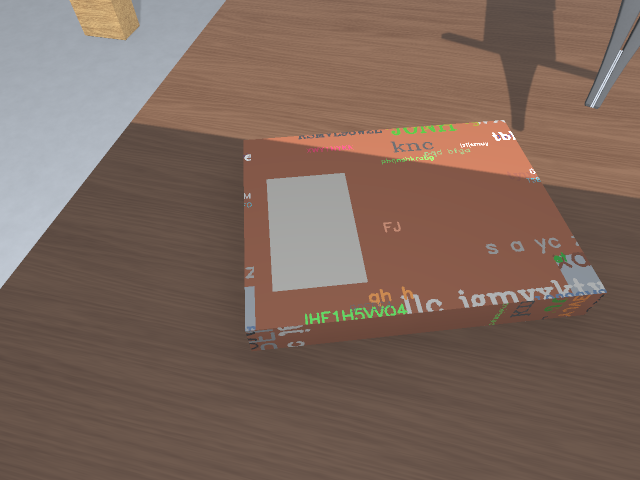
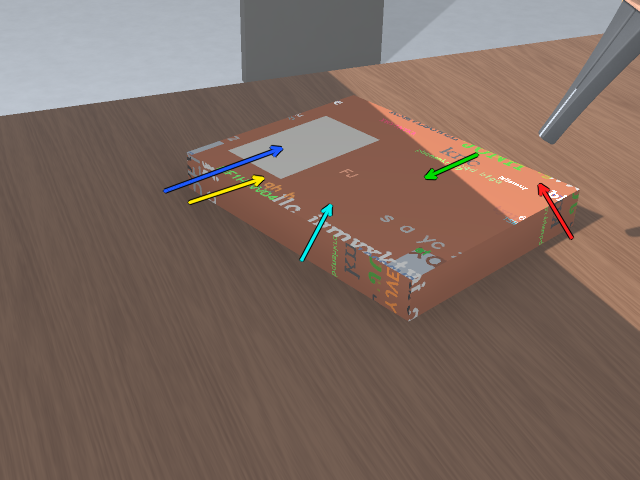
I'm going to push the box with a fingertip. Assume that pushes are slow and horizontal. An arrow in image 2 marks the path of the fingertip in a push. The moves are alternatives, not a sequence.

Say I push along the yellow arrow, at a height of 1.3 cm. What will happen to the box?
It slides, and turns clockwise by about 10° (seen from above).

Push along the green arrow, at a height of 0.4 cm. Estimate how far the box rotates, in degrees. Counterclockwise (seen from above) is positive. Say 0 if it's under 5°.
0
